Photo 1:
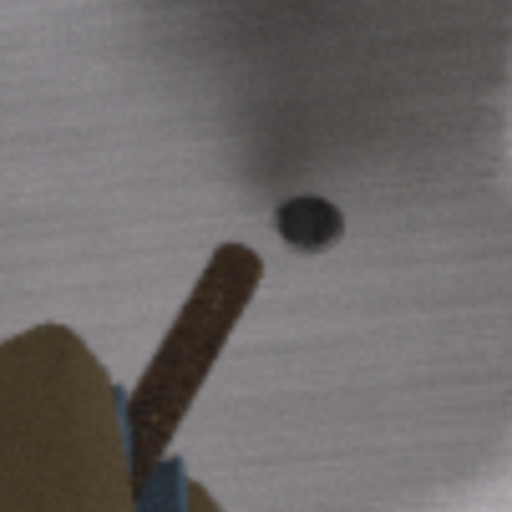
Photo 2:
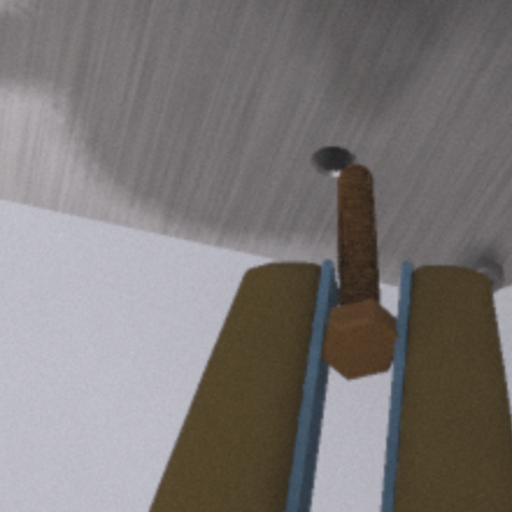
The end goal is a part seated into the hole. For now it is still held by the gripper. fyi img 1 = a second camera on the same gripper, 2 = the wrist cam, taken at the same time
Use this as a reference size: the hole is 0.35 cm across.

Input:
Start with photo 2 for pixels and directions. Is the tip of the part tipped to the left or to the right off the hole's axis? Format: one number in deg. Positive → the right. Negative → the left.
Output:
-4
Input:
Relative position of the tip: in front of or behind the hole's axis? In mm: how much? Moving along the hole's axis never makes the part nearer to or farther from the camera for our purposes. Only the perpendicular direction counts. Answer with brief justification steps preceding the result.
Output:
Photo 2: tip at (355,178), hole at (334,161)
Photo 1: tip at (240,262), hole at (307,225)
Let g be the gap along the axis, d the offset away from photo 2's camera, and s the offset to the right in photo 2
s ≈ 2.0 mm
In photo 2 it looks 1.2 mm out along the axis: 0.76 g + 0.65 d - 0.01 s = 1.2
In photo 1 it looks -3.6 mm across the axis (right is positive): 0.94 d - 0.33 s = -3.6
Solving: g = 4.3 mm, d = -3.1 mm
So: 3.1 mm in front
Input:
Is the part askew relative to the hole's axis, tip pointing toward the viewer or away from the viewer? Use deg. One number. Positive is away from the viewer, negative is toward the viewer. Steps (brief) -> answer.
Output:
If it were straight, the part would be seen about 51° from end-on
It's seen about 31° from end-on
Its back end leans 51 - 31 = 20° toward the viewer, so its tip points away from the viewer
So: 20
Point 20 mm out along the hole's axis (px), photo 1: (310,482)
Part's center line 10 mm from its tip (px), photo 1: (168,386)
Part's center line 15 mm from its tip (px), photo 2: (359,289)
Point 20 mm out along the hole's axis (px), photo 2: (306,369)
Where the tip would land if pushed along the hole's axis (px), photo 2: (359,141)
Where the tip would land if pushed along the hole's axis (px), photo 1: (241,214)
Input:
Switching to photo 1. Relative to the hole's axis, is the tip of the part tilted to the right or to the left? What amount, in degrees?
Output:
20° right
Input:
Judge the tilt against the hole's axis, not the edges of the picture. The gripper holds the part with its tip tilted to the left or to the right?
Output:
The tip is tilted to the right.
